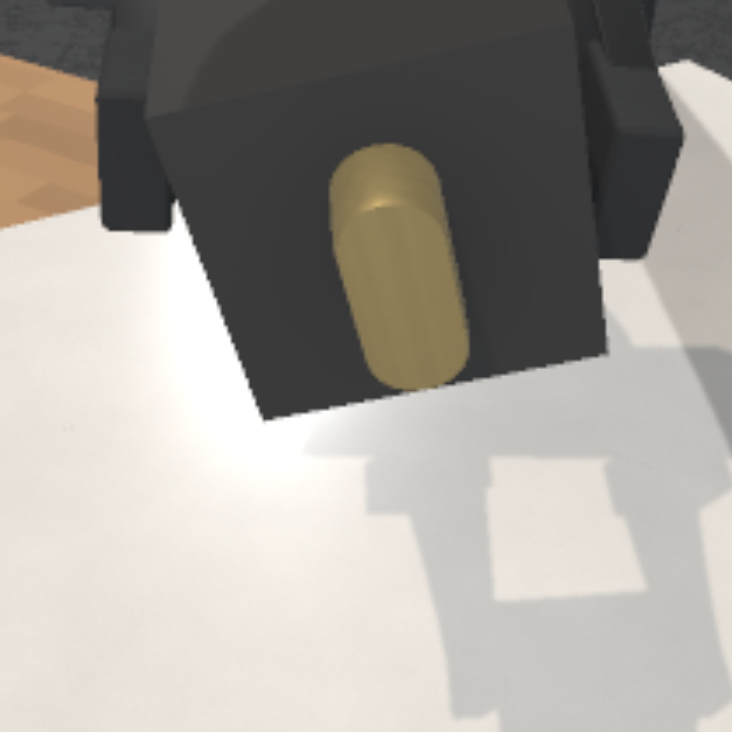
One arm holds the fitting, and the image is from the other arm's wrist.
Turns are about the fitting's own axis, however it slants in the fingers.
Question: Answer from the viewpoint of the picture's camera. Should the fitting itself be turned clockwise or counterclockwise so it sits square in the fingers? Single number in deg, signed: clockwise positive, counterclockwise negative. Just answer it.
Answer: 18.5
